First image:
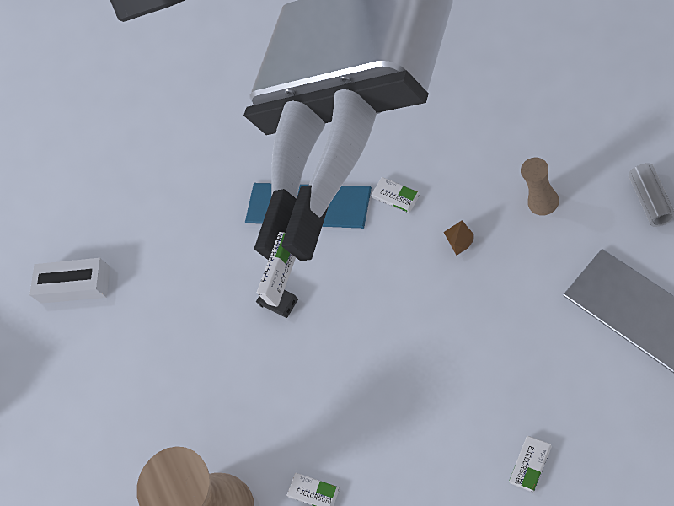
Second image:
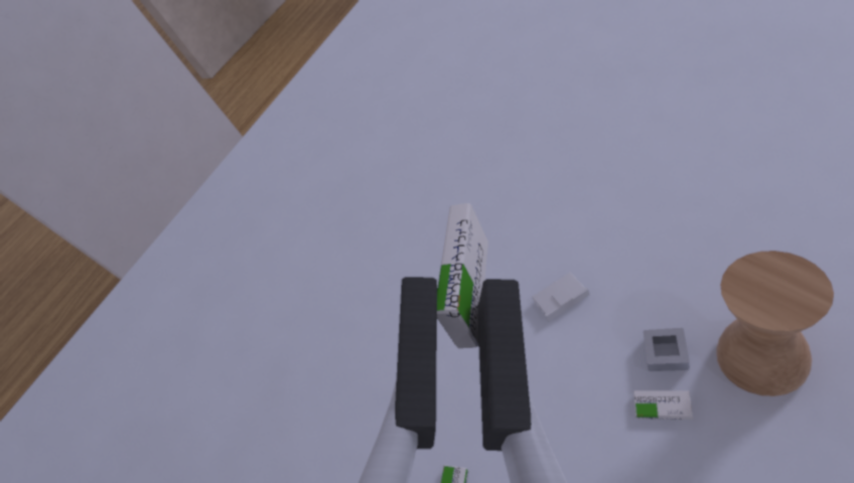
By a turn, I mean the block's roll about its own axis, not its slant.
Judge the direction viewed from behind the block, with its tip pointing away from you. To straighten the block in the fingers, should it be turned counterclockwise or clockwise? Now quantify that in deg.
Clockwise, 23°
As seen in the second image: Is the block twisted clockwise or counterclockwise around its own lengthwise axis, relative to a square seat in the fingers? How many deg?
Counterclockwise, 23°
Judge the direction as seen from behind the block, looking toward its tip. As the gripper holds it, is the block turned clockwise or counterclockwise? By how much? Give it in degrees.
Counterclockwise, 23°
